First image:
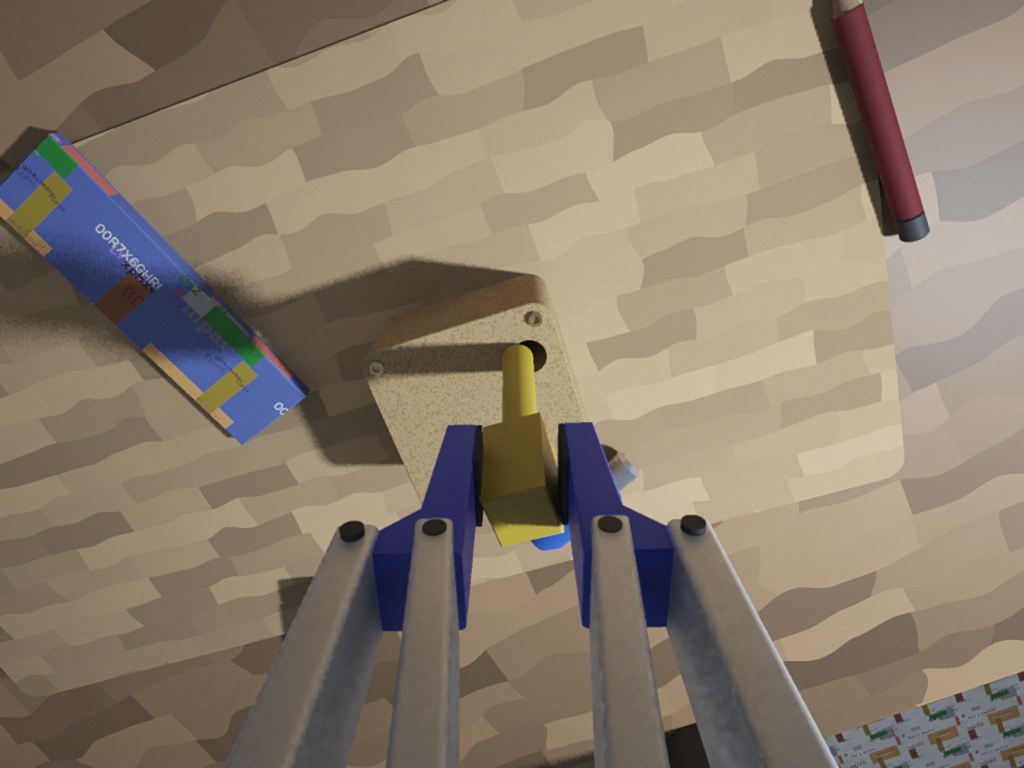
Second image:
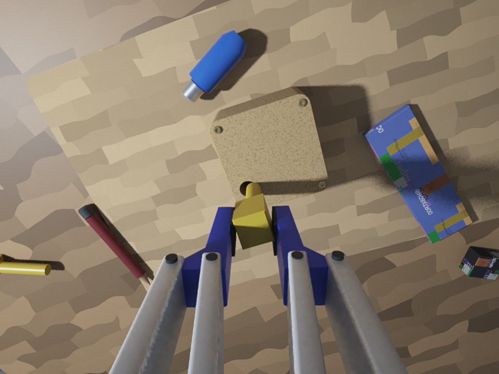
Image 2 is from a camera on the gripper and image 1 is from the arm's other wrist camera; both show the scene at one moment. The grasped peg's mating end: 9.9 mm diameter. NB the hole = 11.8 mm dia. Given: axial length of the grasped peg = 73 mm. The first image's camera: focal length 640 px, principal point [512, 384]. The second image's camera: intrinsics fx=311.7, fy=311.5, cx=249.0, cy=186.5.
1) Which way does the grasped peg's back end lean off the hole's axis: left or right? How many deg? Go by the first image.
0°
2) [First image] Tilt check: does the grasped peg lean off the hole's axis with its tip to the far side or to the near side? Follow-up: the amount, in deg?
10° to the near side
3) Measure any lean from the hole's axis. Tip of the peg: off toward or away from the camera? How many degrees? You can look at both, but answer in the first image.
Toward, 10°
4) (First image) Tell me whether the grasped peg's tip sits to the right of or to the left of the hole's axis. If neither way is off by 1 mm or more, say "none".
Left
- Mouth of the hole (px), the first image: [529, 356]
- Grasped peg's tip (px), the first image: [517, 357]
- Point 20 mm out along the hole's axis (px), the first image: [530, 380]
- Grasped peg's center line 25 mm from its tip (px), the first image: [518, 400]
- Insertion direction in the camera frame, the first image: [0.00, -0.40, 0.92]
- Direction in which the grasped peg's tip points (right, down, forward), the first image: [-0.01, -0.54, 0.84]
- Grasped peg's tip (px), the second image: [253, 189]
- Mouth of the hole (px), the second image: [248, 188]
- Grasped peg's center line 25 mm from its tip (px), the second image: [253, 200]
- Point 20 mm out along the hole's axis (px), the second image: [247, 202]
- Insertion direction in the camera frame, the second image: [0.00, -0.41, 0.91]
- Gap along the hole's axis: 1.0 mm
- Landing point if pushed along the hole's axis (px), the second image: [253, 188]
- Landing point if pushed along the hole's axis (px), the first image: [517, 356]
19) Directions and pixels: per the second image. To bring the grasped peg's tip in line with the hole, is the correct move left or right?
Left
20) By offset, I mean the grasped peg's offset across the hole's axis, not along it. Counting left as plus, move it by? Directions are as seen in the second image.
3.8 mm
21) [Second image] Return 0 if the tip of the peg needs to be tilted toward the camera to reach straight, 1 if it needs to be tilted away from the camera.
0
